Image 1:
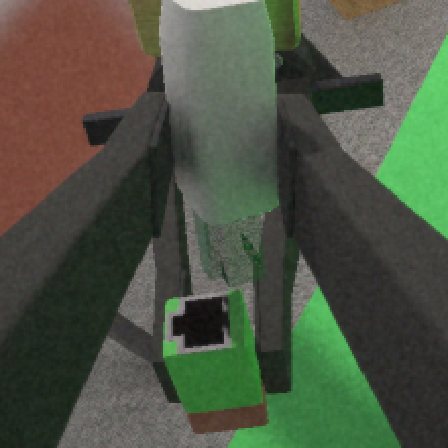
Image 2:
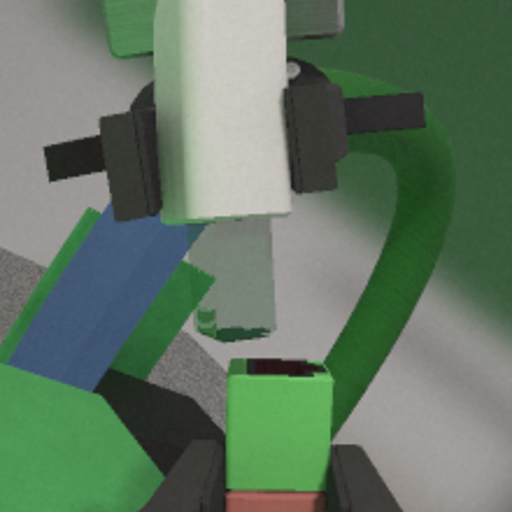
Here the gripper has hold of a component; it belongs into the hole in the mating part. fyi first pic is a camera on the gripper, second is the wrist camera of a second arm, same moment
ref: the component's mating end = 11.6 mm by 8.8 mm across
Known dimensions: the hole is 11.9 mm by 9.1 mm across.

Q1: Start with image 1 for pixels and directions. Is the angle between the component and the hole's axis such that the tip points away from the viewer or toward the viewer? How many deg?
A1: Toward, 1°

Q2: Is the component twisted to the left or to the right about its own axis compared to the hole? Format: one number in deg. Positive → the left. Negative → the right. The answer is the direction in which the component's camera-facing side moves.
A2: -22

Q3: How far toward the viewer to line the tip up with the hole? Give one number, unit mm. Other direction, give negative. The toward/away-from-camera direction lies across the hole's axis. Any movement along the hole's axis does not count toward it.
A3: +6.3

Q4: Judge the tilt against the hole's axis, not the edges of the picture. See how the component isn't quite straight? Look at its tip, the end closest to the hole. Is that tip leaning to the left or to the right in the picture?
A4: Left

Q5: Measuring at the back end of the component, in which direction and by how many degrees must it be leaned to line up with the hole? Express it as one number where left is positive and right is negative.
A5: +6°

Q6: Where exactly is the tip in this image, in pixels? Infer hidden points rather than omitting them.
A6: [234, 265]

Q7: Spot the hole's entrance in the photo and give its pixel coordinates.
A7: [203, 321]

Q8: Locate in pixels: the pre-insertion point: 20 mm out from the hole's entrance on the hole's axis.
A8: [176, 232]

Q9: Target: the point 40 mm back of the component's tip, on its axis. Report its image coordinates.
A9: [215, 50]

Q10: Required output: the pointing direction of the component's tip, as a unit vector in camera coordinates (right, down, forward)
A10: [0.01, 0.92, 0.39]

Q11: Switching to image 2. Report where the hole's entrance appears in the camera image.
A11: [278, 367]

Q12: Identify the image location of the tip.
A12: [231, 334]

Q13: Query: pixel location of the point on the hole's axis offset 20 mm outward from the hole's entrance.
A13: [285, 227]

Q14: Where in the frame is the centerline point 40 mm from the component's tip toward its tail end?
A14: [216, 32]

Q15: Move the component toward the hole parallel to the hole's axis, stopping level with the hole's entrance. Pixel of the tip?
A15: [229, 375]

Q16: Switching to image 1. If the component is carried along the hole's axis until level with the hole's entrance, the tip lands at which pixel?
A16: [240, 288]
